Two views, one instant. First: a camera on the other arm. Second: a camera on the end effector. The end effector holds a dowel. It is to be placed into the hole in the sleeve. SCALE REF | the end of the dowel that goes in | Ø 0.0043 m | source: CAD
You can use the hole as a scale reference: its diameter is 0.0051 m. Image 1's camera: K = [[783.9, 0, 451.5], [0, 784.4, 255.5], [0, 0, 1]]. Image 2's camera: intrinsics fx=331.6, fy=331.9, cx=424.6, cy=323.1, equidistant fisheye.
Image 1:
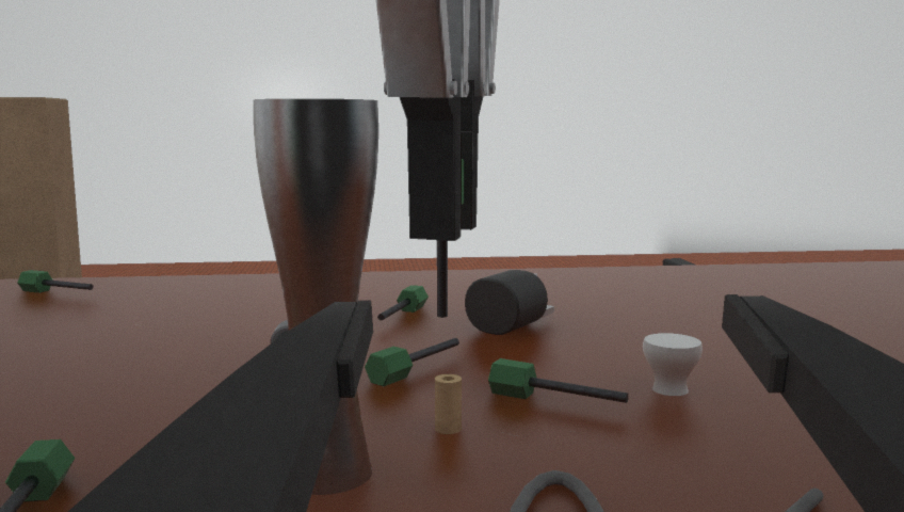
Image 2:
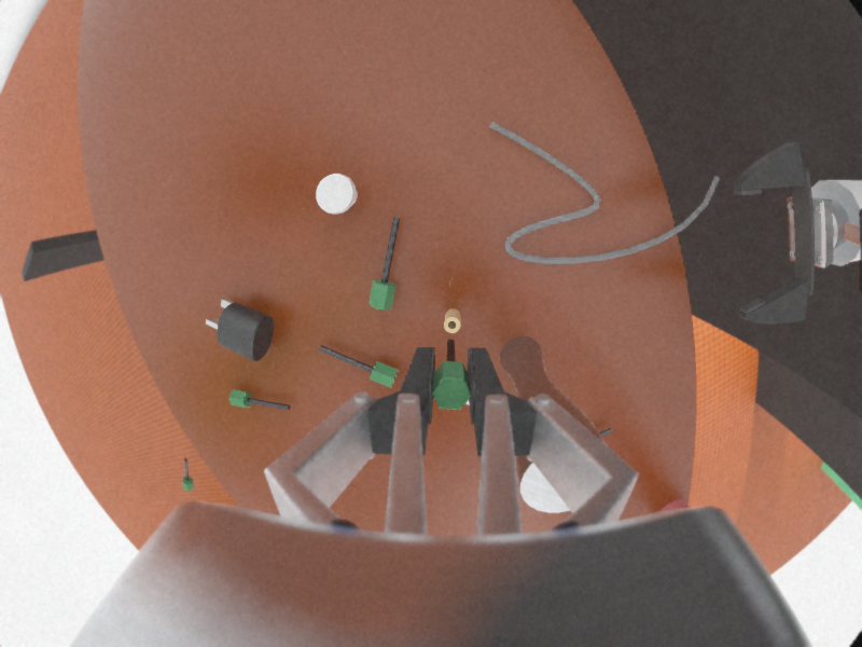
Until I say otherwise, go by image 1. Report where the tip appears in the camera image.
(442, 316)
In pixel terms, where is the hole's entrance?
(448, 378)
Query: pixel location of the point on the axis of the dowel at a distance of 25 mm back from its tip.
(442, 253)
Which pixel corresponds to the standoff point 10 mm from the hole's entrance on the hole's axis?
(448, 354)
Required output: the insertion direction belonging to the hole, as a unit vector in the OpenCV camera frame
[0.00, 0.99, 0.17]
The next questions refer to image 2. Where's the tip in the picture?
(450, 342)
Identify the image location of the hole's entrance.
(452, 325)
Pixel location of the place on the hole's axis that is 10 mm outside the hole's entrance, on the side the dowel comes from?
(451, 330)
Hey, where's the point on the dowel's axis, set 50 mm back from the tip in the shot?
(451, 382)
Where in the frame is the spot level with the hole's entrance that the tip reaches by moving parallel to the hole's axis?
(452, 328)
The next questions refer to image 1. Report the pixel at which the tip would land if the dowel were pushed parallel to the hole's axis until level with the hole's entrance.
(442, 377)
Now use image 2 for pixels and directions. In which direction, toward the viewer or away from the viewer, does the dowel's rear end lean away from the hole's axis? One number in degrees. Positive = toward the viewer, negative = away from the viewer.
1
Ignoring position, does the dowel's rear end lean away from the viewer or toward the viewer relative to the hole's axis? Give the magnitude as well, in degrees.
toward, 1°
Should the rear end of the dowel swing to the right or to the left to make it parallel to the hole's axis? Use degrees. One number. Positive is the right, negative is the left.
-2
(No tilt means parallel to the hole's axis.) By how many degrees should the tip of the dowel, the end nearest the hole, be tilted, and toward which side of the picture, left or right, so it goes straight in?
2° to the right
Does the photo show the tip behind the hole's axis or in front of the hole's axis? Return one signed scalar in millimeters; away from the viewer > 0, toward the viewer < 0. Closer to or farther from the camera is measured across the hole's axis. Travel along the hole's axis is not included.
2.4
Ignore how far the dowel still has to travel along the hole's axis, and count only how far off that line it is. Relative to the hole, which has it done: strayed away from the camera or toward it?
away
